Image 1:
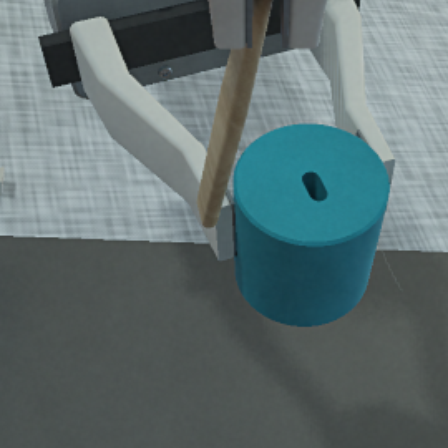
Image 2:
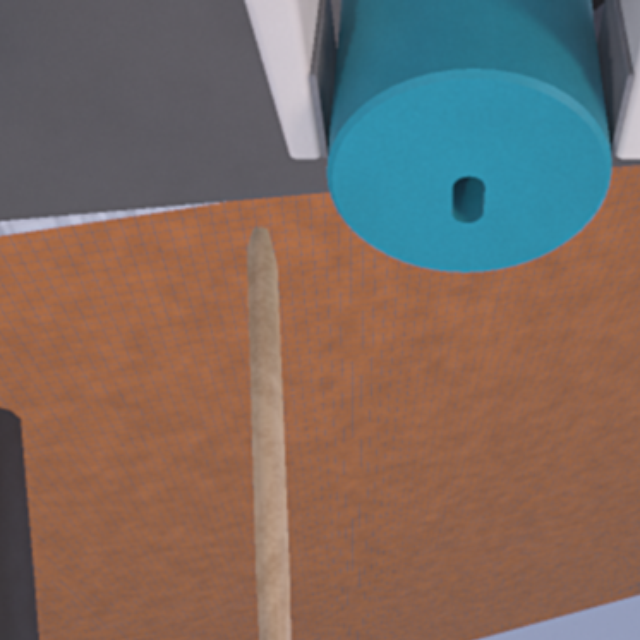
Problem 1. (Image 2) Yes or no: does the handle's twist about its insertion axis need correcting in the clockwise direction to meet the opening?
No
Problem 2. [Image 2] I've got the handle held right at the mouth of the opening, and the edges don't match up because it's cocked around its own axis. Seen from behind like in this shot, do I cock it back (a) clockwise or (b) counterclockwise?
b
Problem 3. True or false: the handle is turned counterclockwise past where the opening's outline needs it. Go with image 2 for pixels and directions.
False
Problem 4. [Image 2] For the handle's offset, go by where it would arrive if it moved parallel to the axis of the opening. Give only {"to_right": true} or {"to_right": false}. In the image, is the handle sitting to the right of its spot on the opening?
{"to_right": false}
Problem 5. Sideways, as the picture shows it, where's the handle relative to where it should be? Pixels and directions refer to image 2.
Too far left
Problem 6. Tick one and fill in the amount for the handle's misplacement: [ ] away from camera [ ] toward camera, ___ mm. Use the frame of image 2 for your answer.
Away from camera, 7.0 mm
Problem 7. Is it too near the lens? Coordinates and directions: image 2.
No
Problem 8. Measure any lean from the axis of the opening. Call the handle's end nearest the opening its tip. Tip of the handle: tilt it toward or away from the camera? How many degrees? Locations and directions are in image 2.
Away, 11.9°
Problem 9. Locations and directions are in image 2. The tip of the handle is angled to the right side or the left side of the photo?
It is angled to the left side.
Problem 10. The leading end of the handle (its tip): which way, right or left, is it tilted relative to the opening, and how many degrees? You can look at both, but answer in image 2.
Left, 6.3°
